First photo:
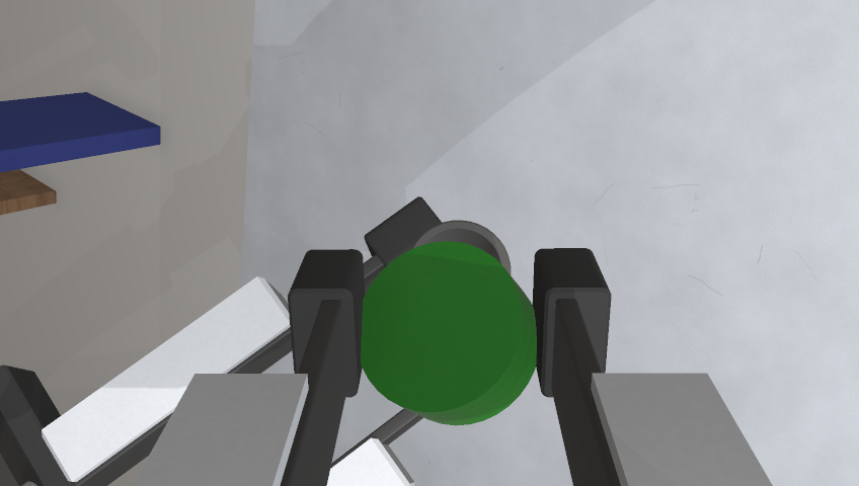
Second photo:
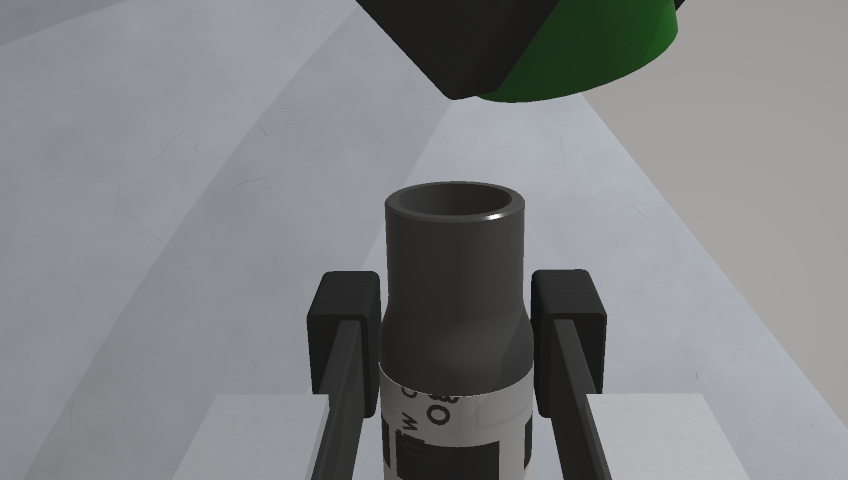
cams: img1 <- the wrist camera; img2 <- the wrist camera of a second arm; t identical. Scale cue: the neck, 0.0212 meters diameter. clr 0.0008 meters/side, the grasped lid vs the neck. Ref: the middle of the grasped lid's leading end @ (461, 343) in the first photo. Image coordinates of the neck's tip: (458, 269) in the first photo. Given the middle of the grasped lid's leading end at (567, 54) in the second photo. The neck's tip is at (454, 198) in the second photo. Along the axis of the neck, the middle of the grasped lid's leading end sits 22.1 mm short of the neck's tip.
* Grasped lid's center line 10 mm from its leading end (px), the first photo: (440, 327)
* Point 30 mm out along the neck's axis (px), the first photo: (460, 225)
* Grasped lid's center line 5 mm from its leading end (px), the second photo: (559, 17)
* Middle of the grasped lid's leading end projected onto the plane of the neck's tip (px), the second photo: (561, 219)
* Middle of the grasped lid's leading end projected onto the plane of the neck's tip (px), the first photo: (459, 361)
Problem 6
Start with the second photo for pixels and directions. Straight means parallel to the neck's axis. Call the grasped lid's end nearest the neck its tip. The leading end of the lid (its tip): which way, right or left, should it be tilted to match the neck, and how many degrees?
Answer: Left, 15°
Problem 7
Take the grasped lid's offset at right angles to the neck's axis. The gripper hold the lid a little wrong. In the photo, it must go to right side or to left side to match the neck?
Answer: Left side
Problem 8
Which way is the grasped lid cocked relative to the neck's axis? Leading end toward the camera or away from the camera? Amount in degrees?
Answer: Away, 13 deg
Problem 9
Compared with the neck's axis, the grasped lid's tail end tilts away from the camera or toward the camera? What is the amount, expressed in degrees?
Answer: Toward, 13 deg
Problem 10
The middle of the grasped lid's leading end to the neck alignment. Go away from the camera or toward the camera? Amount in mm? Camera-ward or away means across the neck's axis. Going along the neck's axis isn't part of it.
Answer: Away, 10 mm
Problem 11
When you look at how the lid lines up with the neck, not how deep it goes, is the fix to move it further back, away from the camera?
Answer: Yes
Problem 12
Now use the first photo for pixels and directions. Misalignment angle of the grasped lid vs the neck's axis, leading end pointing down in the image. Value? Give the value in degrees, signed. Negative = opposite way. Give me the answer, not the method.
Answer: 6
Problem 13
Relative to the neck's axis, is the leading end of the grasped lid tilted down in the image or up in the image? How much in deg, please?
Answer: Down, 6 deg
